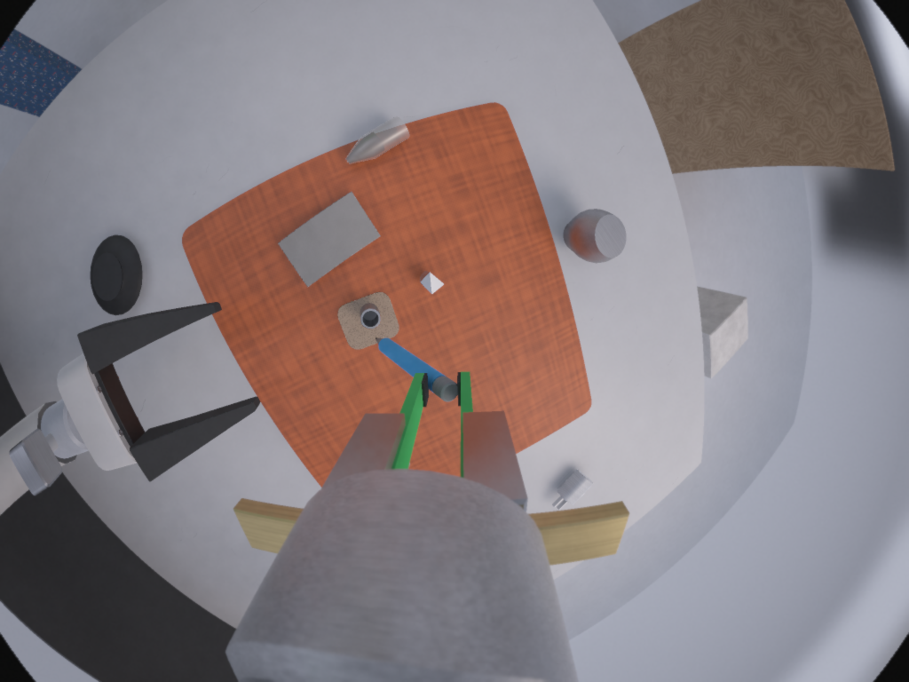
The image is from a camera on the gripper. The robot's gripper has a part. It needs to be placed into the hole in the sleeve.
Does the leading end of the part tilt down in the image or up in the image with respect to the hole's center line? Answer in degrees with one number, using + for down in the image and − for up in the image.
-3
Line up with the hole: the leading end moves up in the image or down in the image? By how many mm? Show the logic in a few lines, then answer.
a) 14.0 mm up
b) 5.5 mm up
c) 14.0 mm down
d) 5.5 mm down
Leading end at (376, 338), hole at (370, 318)
Gap along the axis ≈ 6.7 mm
Pushed straight in, it lands at (375, 336)
Its miss has a component of 17.5 px down in the image
Scale that way ≈ 1.25 px/mm
Offset = 17.5 / 1.25 = 14.0 mm
Answer: a
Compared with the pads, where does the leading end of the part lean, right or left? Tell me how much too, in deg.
35 degrees left
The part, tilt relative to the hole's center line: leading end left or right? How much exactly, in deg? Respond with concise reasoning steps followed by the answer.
Leading end at (376, 338)
50 mm back along its center line: (404, 358)
If it were straight, that would be at (380, 358)
The difference has a component of 23.8 px right
At about 1.56 px/mm, that's 23.8 / 1.56 = 15.3 mm
Its rear end leans asin(15.3 / 50) = 18° that way, so its leading end points left
Answer: 18 degrees left
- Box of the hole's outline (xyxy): [362, 310, 378, 326]
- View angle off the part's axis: 26 degrees
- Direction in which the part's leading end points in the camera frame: [-0.56, -0.27, 0.79]
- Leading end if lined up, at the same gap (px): (370, 320)
